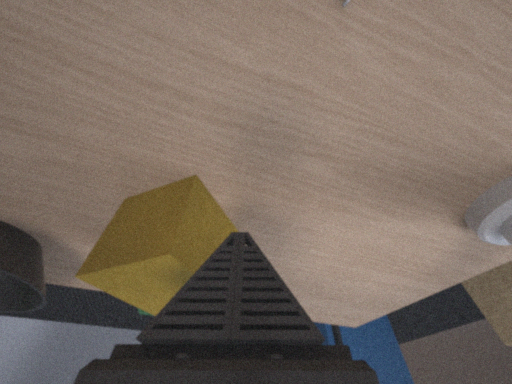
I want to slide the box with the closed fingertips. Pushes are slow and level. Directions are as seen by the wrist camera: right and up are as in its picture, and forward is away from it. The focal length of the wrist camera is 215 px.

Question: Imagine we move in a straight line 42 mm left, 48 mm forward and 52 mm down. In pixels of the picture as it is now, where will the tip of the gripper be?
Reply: (194, 286)

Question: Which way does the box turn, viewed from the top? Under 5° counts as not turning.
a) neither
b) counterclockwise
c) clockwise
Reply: c

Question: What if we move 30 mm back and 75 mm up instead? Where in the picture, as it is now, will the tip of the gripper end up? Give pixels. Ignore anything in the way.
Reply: (235, 89)

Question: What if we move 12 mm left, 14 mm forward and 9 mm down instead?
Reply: (224, 245)
